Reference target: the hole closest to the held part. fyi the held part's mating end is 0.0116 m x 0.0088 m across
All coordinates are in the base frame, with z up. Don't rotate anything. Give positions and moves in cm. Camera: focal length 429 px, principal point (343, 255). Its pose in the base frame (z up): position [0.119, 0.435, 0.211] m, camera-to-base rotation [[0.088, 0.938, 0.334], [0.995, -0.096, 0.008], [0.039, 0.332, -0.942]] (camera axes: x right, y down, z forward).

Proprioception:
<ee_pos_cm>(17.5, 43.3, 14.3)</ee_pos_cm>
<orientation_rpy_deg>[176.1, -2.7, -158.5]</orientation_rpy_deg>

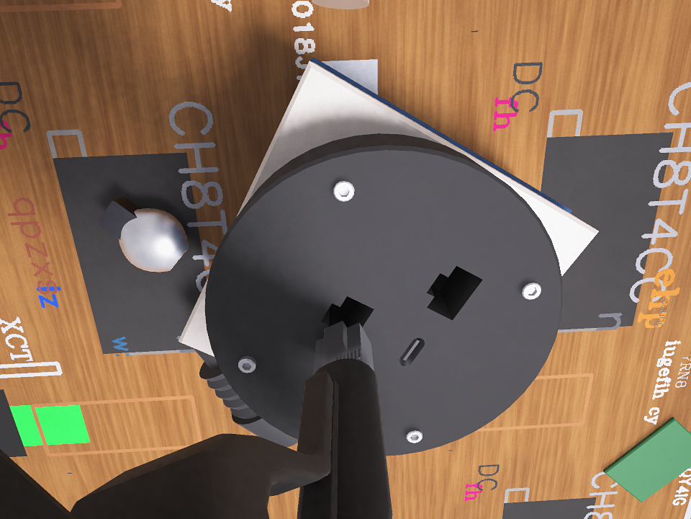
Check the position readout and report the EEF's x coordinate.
17.5
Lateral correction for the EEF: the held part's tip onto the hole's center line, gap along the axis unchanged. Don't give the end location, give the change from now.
(-0.5, 0.1, 0.0)
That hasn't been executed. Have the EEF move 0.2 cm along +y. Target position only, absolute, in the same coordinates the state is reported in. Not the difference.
(17.5, 43.5, 14.3)
